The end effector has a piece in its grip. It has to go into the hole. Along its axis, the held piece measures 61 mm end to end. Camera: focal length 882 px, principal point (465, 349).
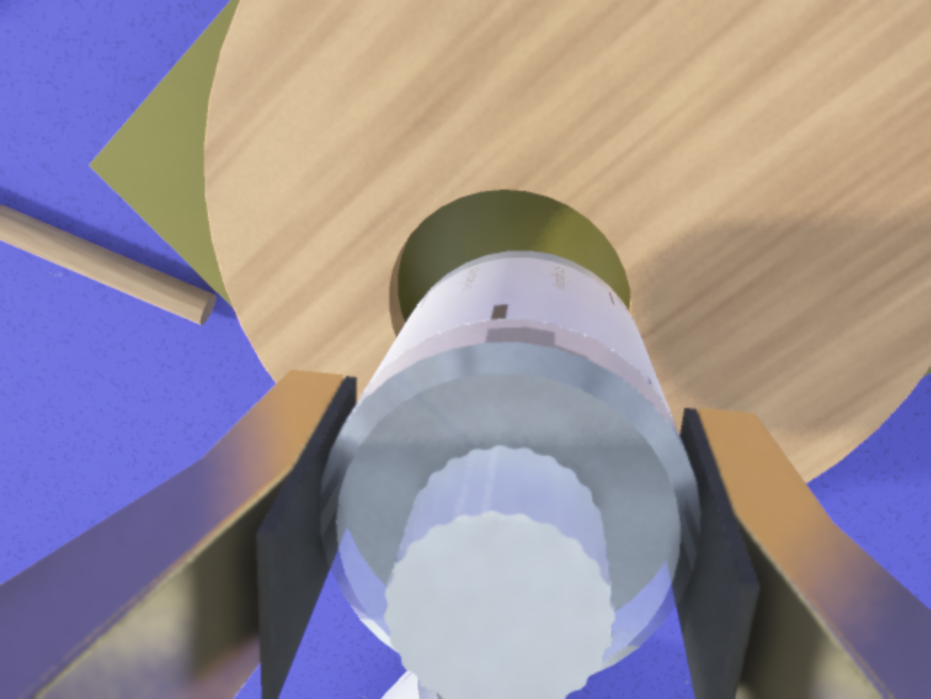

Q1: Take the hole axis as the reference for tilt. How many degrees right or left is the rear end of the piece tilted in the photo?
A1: 2° right.

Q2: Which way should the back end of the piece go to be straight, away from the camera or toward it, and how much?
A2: Away from the camera, 9 degrees.

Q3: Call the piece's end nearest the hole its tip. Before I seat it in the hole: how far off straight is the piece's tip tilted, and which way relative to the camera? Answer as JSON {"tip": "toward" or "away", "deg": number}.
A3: {"tip": "away", "deg": 9}

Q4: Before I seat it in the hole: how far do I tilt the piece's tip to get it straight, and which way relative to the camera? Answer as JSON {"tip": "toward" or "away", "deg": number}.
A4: {"tip": "toward", "deg": 9}

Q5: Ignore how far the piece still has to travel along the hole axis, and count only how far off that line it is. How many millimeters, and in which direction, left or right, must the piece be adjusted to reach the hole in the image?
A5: 4 mm, left

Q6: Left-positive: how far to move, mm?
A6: 4 mm

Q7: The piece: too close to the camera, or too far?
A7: Too far

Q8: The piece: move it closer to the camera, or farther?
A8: Closer

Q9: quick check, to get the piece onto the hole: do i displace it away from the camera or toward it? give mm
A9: toward the camera, 1 mm
